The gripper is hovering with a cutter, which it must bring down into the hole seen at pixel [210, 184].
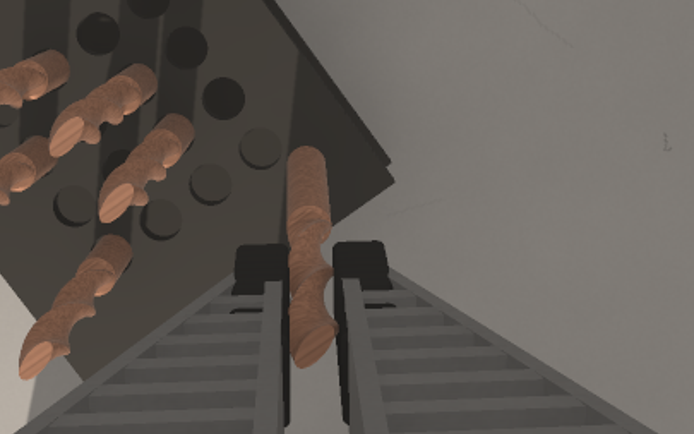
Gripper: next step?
Tilt the cutter's back end 3 degrees left and 7 degrees up in the image, pivoting on its leading end. Shift the cutter 16.2 mm left and 4.7 mm down in the image. Then slide it straight in.

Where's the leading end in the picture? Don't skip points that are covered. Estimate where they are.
(306, 163)

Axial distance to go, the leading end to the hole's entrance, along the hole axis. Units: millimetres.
Hard to tell from nearly end-on: probably 1 to 21 mm. A look from the side would settle it.

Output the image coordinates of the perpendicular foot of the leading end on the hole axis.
(206, 191)

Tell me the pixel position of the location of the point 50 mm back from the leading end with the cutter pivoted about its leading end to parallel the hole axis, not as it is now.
(291, 249)

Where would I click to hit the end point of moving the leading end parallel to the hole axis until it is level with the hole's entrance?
(307, 156)
